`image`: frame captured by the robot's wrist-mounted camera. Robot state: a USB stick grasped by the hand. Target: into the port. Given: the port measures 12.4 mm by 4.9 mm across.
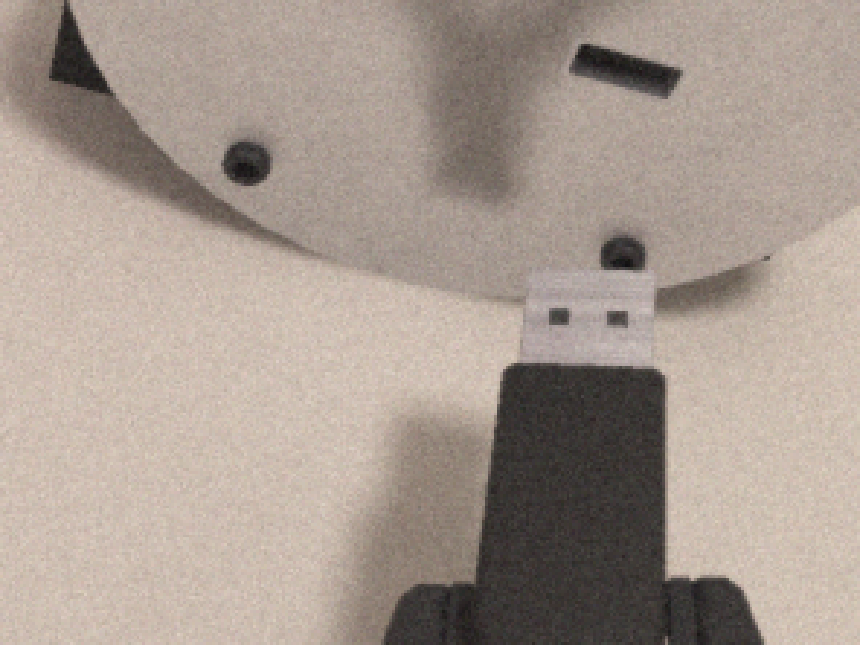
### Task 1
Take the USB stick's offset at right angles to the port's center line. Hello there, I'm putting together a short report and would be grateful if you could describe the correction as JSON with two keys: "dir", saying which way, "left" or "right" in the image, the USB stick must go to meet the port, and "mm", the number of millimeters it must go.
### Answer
{"dir": "right", "mm": 3.6}
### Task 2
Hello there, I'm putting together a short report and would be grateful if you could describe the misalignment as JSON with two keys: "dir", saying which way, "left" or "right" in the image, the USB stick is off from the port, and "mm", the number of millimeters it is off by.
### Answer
{"dir": "left", "mm": 3.6}
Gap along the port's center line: 29.2 mm
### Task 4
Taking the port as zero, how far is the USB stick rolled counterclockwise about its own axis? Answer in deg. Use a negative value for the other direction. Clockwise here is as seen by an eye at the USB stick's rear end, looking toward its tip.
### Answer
20
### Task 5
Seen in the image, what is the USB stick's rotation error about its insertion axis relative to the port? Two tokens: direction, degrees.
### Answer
anticlockwise 20
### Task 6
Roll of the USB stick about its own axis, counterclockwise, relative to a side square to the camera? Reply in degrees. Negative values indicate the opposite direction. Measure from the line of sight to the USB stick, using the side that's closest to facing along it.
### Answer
3
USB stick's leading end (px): (591,283)
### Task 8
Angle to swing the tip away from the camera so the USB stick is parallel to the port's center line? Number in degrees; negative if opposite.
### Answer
-1
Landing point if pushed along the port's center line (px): (594,73)
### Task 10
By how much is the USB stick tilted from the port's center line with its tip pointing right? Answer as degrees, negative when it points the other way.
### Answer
3
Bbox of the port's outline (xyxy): [567, 41, 683, 99]
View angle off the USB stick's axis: 50 degrees
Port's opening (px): (625,71)
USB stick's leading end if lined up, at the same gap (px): (629,281)
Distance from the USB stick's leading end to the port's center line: 3.7 mm
